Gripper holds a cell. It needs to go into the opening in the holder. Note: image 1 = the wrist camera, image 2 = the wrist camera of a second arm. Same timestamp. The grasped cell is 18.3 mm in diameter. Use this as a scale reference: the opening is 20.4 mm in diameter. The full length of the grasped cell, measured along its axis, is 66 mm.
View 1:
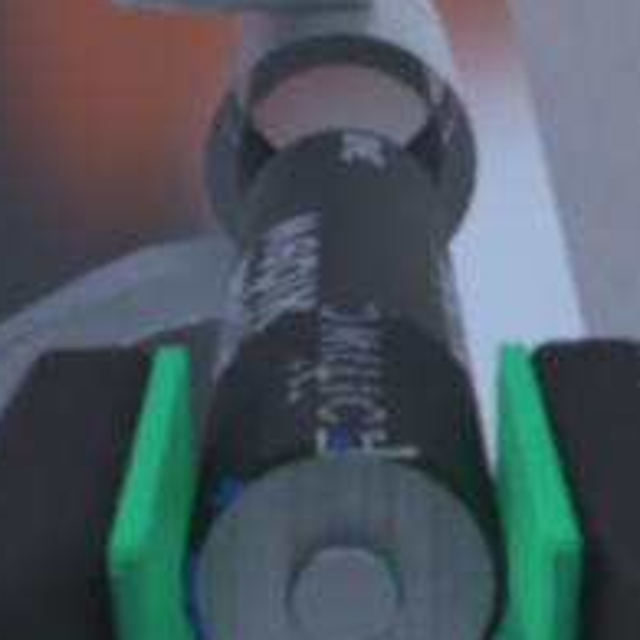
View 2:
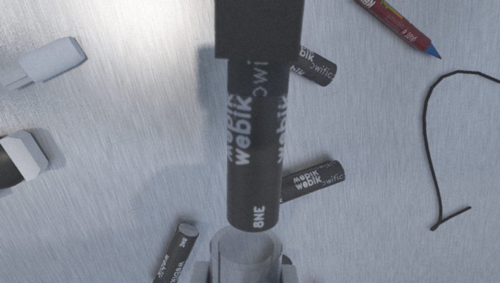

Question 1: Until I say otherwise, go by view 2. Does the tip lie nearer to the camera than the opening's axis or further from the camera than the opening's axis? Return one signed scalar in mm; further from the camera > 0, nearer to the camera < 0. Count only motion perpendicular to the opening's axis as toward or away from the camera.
0

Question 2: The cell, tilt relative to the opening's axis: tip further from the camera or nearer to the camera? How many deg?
0 degrees

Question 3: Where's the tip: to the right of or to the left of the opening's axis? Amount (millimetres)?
Right, 2 mm

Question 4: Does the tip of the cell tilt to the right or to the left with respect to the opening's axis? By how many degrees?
0 degrees
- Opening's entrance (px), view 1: (341, 168)
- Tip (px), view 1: (342, 225)
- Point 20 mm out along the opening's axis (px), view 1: (342, 234)
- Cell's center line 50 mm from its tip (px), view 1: (344, 469)
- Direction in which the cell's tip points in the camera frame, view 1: [0.00, -0.35, 0.94]
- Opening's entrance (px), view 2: (246, 244)
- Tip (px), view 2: (252, 216)
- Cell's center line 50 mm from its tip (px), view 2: (258, 72)
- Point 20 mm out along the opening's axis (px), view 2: (248, 196)
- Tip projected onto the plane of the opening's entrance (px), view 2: (251, 244)
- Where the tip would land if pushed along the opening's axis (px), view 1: (342, 186)

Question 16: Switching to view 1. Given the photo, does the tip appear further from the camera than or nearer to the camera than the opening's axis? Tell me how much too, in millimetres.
Further, 2 mm
